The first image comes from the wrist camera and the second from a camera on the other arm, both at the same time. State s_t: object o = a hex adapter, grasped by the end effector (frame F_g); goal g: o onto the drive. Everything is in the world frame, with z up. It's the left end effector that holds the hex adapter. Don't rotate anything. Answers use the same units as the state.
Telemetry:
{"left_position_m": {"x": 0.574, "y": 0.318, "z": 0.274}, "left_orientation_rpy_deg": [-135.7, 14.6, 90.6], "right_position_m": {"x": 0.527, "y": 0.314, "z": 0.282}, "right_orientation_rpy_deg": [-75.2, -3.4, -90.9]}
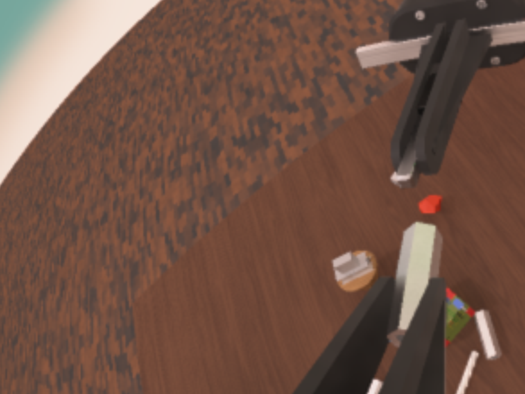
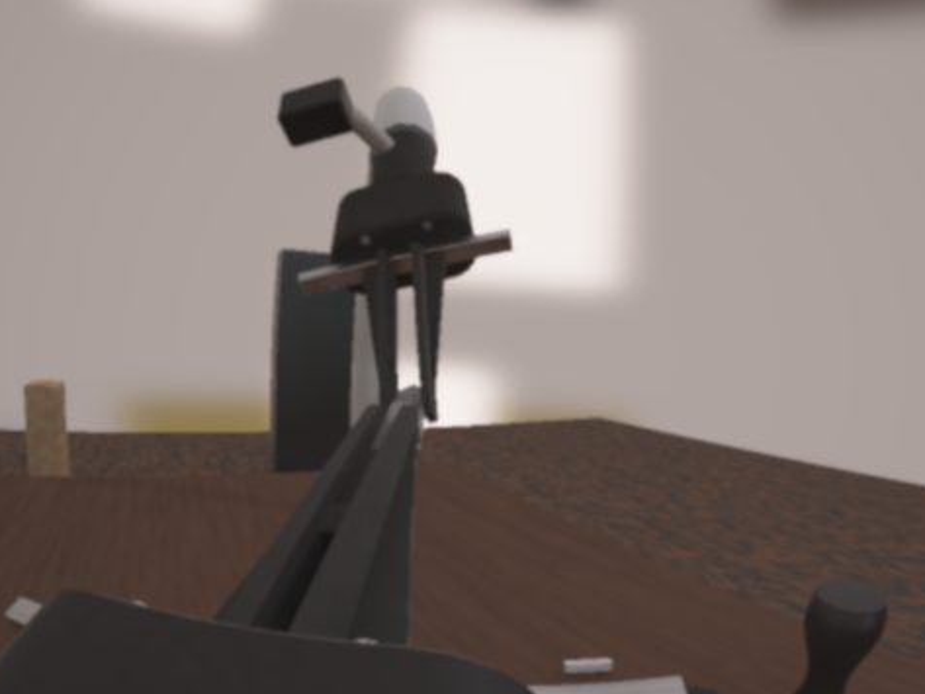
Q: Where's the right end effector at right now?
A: {"x": 0.527, "y": 0.314, "z": 0.282}
